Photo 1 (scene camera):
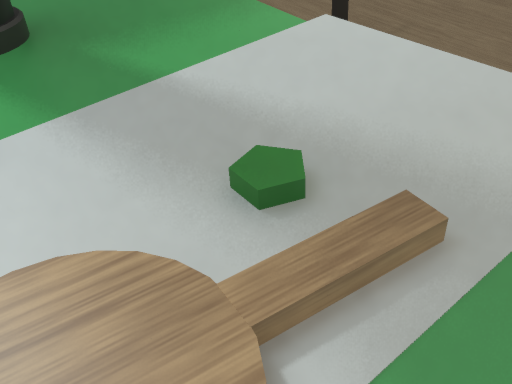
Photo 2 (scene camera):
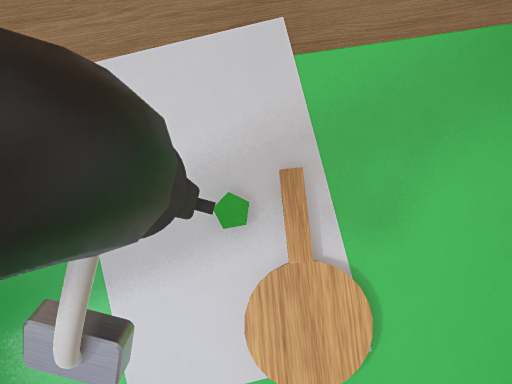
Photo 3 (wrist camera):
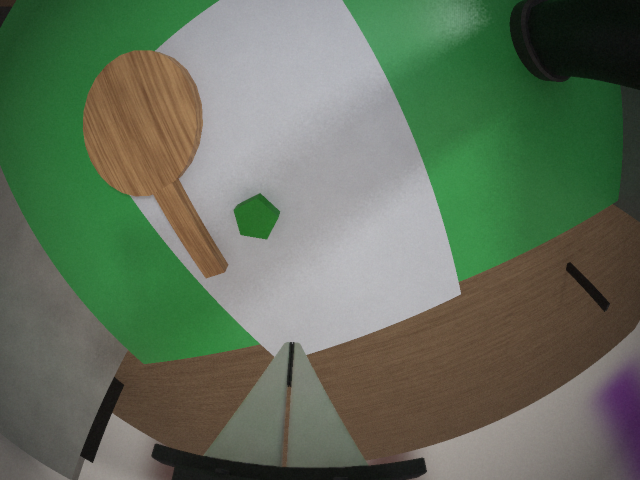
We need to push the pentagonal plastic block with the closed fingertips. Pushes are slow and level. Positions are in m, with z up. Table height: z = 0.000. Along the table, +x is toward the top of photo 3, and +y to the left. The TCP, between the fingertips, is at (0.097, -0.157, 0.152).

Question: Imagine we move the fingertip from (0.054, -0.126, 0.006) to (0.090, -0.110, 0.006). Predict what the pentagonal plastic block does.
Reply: It slides along with almost no turn.
